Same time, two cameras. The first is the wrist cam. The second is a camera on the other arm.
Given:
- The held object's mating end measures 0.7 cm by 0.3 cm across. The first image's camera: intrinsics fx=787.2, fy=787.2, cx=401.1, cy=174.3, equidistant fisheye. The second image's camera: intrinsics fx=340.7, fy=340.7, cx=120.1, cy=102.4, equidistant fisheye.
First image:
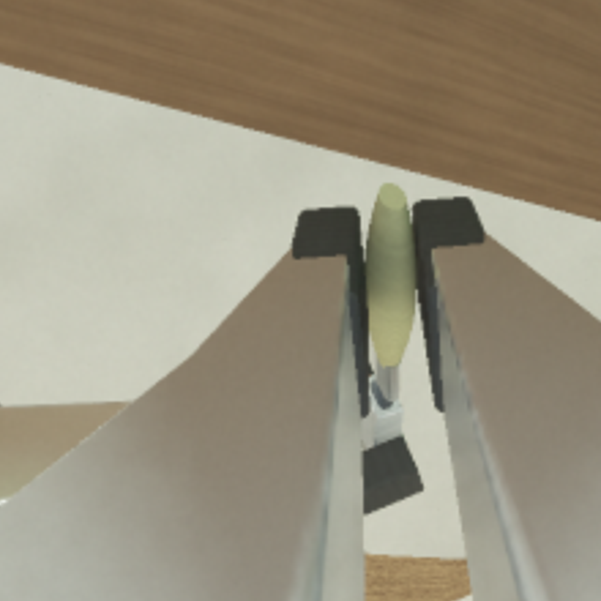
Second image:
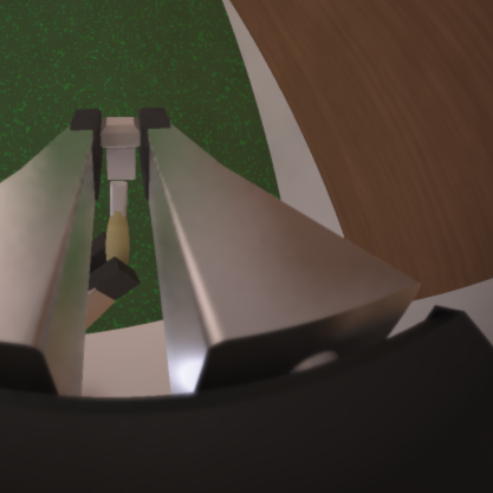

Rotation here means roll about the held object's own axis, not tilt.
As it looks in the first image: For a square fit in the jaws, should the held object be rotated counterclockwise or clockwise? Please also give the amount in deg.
clockwise, 23°

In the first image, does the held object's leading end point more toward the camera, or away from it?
away

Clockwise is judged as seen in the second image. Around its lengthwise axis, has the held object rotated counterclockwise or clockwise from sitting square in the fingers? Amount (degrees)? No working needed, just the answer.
clockwise, 23°

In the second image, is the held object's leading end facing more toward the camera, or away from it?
toward

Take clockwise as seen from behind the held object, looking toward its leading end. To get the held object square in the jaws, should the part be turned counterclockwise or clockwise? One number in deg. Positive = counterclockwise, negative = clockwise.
-23
